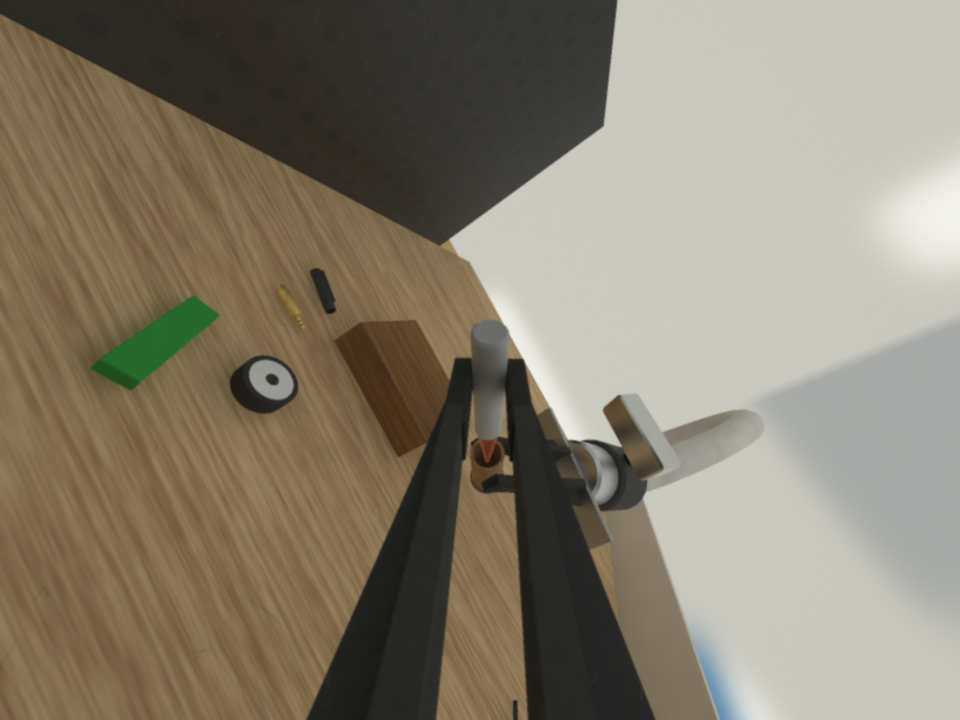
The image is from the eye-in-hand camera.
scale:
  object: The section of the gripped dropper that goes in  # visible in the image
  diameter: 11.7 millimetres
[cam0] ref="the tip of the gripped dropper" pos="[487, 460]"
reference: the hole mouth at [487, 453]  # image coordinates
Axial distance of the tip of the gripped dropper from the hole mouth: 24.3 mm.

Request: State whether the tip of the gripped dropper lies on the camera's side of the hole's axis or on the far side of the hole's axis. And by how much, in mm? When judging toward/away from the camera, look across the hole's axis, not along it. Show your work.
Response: Tip at [487, 460], hole at [487, 453]
Gap along the axis ≈ 24.3 mm
Pushed straight in, it lands at [487, 474]
Its miss has a component of 21.5 px towards the camera
Scale that way ≈ 1.5 px/mm
Offset = 21.5 / 1.5 = 14.3 mm
Answer: camera's side, 14.3 mm
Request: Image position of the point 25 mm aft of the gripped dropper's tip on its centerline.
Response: [487, 441]
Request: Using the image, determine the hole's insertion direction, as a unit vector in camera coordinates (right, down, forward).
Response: [0.01, 0.62, 0.78]
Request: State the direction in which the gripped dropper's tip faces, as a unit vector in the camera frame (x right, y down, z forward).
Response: [0.01, 0.62, 0.78]
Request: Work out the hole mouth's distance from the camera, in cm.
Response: 22.9 cm
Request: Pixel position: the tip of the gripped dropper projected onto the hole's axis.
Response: [487, 437]
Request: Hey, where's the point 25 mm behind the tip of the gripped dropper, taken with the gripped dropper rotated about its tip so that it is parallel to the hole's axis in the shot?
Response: [487, 441]
